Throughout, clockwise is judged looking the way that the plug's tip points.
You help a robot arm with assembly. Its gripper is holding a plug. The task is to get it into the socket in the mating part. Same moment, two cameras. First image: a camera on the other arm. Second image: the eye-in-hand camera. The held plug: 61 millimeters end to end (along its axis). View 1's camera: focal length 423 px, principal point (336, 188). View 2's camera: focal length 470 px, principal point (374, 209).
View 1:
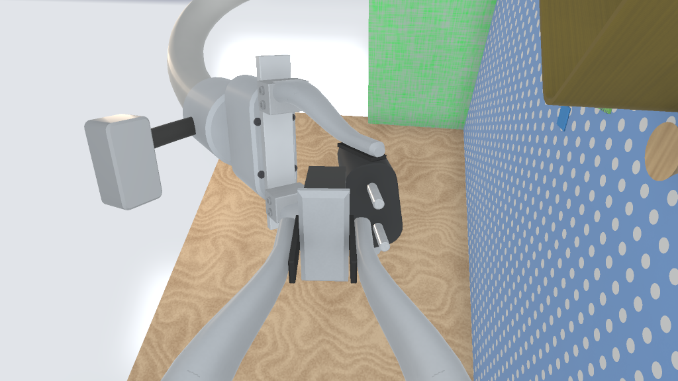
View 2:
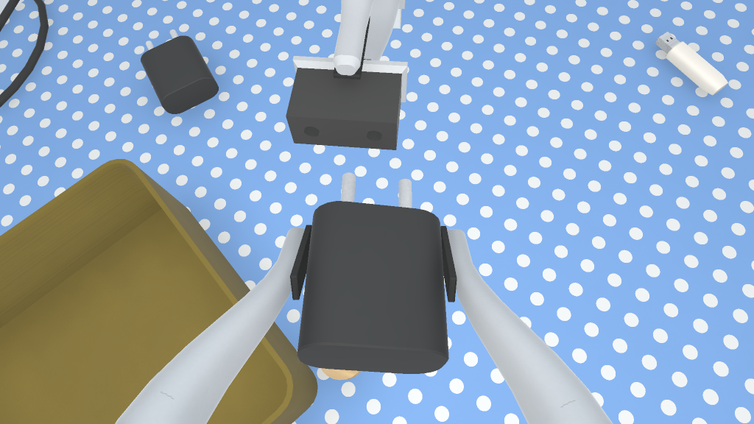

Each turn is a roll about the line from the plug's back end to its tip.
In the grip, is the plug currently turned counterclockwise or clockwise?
clockwise
